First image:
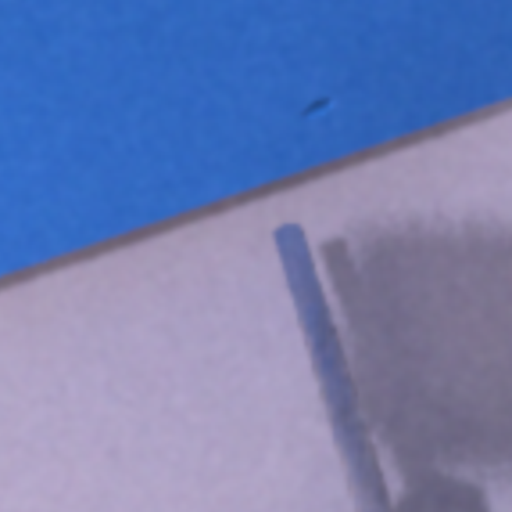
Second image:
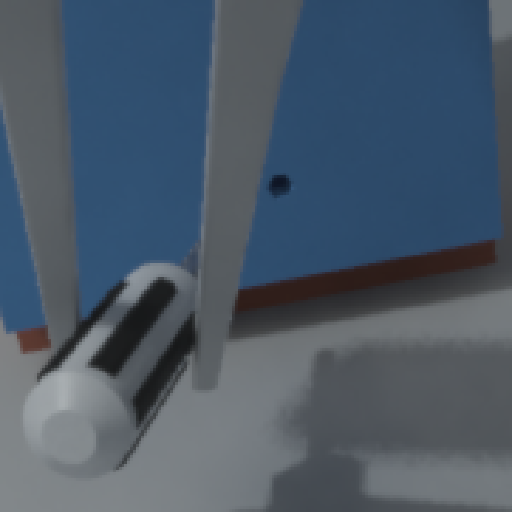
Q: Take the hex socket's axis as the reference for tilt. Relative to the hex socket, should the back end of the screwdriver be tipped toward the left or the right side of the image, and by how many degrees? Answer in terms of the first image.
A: Toward the right side, 7 degrees
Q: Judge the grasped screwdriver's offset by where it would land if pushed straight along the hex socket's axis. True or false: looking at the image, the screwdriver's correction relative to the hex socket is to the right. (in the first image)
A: True
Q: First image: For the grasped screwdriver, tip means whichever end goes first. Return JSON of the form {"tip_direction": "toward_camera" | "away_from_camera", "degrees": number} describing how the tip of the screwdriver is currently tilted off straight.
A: {"tip_direction": "away_from_camera", "degrees": 15}
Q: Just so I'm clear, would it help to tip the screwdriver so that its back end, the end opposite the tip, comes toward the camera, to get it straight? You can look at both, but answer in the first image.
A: No
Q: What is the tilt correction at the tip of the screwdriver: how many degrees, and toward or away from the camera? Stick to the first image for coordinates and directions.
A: 15° toward the camera
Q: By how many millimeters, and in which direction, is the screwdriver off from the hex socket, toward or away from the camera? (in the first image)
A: 4 mm toward the camera
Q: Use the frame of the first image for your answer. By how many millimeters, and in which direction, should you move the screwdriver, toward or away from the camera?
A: 4 mm away from the camera
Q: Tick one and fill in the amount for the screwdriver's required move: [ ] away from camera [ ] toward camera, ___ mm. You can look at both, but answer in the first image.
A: Away from camera, 4 mm
